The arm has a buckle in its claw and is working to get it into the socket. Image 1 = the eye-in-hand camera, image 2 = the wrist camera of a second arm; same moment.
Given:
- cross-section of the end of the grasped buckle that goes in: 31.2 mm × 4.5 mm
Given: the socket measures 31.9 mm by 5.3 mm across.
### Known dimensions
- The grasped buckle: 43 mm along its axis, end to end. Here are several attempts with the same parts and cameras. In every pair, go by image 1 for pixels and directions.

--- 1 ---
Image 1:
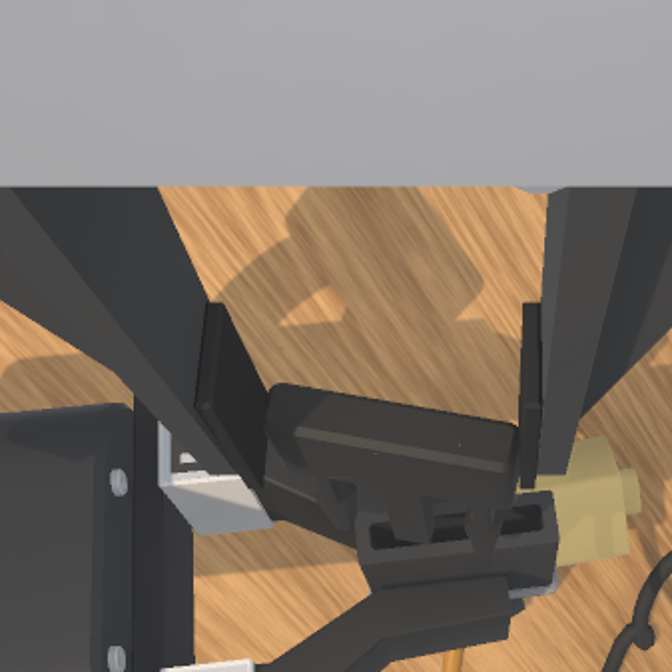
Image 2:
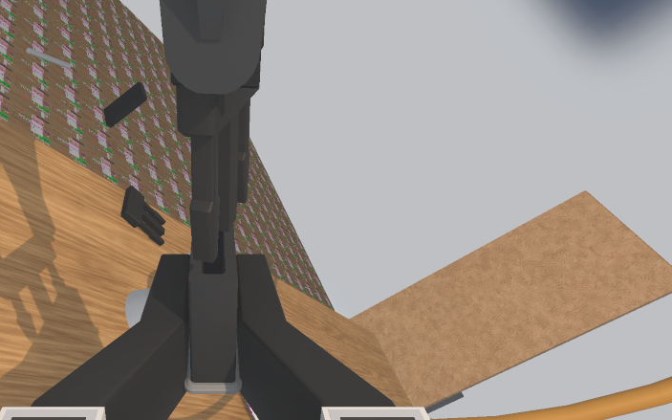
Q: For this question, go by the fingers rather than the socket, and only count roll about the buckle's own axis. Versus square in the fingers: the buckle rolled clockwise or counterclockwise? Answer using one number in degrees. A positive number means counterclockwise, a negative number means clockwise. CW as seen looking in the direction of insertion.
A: -11

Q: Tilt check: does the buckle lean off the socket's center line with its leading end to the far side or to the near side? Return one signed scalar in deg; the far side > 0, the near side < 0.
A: 0

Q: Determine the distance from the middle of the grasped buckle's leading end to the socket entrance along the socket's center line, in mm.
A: 6.6

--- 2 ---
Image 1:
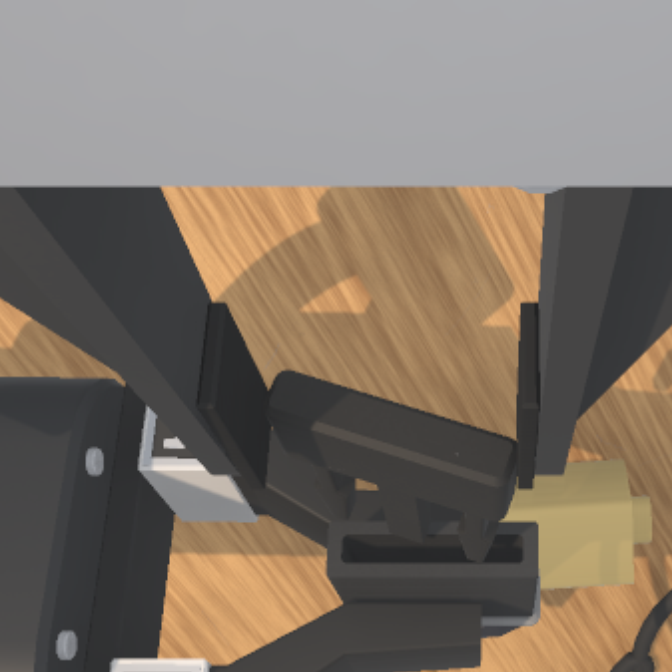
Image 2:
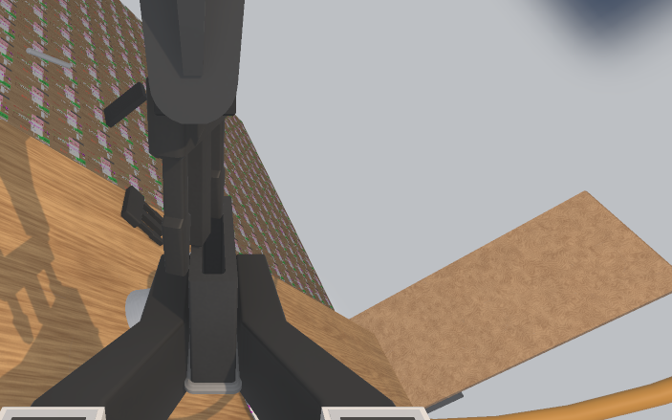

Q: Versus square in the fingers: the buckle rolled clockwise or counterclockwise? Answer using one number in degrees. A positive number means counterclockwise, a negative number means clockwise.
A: -18

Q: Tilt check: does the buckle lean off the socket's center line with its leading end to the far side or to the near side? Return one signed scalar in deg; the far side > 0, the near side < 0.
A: 1

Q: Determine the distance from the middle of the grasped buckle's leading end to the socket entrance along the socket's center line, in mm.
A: 0.5

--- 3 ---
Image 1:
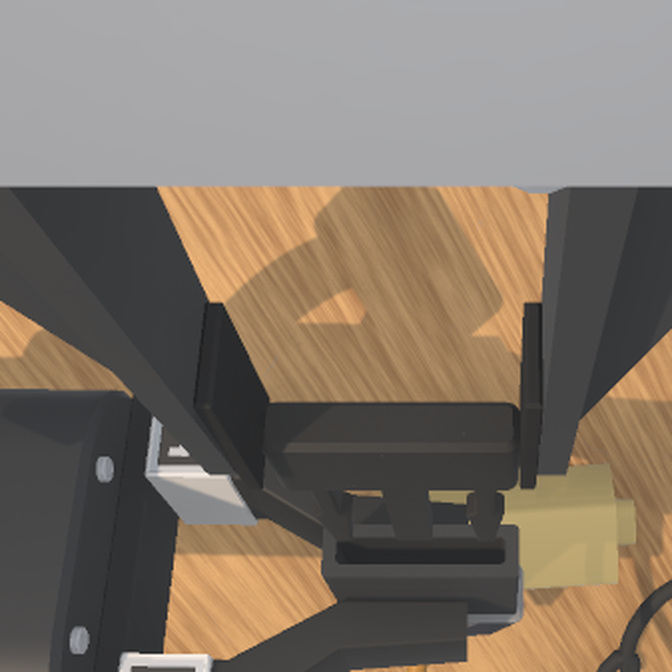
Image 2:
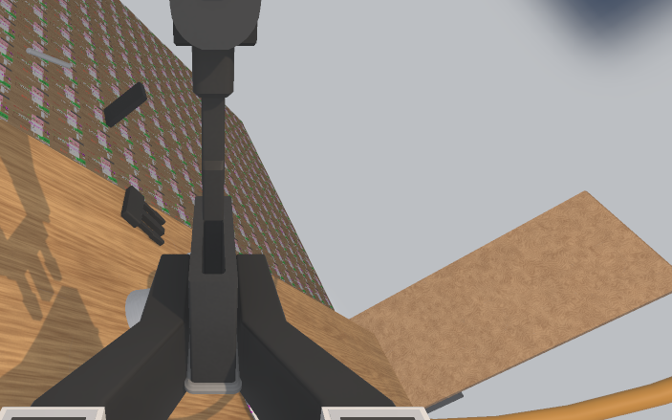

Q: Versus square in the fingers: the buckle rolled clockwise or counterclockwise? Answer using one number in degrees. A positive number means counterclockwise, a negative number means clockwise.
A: 0

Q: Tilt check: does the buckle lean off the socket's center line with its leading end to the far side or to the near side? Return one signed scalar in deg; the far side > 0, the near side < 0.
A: 0

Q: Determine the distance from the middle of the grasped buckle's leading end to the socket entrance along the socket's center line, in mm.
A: 11.9

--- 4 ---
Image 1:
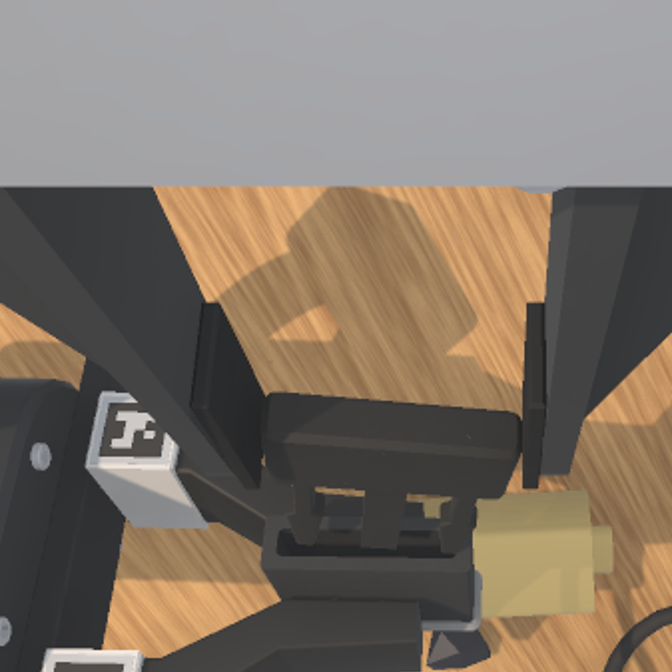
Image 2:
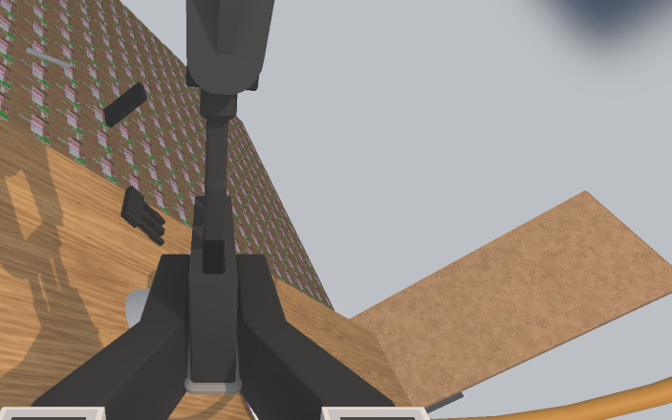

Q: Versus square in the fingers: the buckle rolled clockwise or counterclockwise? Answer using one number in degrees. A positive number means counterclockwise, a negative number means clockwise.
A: 0

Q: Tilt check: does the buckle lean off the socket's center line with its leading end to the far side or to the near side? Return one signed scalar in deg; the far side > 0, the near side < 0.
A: 5

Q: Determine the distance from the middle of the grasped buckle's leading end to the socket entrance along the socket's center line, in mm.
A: 2.9

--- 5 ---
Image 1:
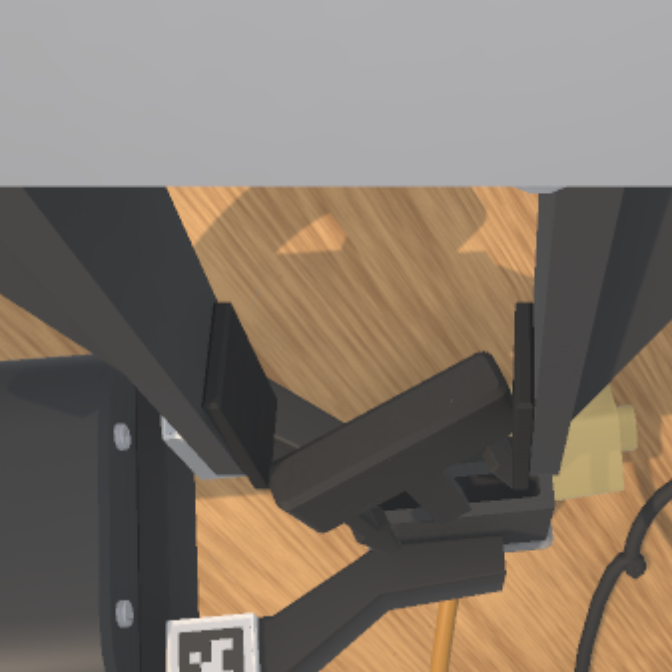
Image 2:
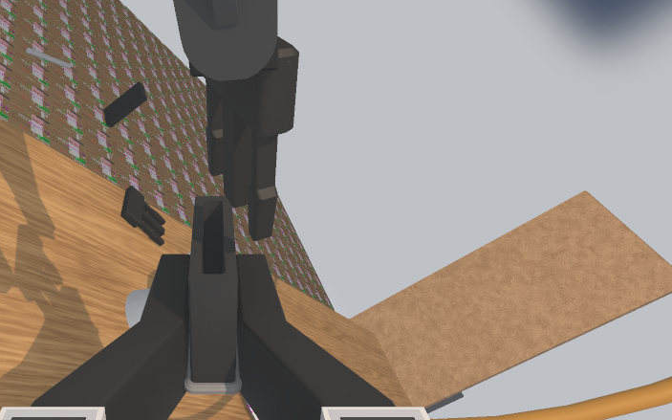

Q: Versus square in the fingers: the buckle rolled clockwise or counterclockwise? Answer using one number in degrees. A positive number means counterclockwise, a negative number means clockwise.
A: 26

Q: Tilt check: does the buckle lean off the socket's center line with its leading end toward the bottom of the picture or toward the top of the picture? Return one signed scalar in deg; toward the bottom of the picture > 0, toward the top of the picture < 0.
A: 0

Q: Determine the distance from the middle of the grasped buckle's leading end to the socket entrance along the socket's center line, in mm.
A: 9.4

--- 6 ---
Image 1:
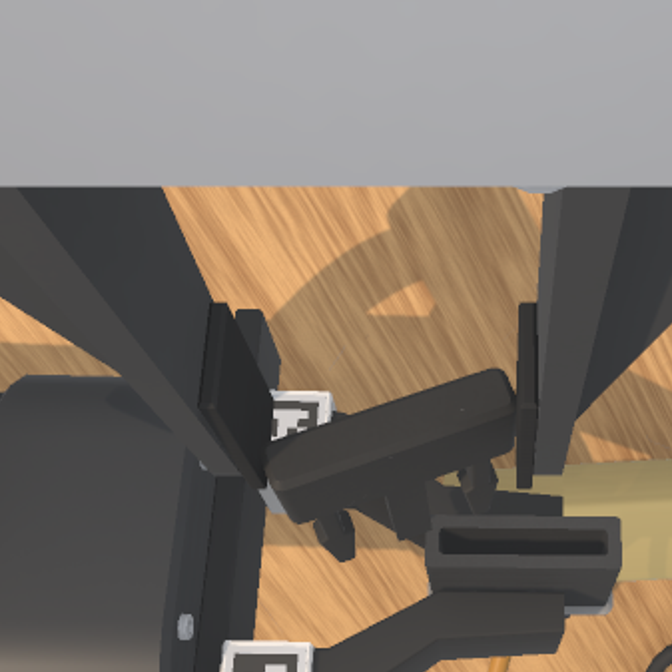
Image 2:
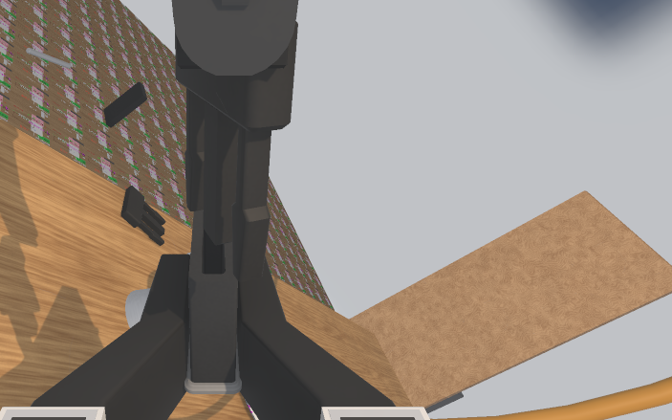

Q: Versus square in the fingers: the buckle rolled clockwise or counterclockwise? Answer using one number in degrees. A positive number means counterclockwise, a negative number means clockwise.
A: 21

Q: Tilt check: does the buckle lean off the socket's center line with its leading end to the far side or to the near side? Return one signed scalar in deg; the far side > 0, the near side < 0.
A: 1

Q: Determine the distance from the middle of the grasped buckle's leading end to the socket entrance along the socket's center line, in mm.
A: 12.0
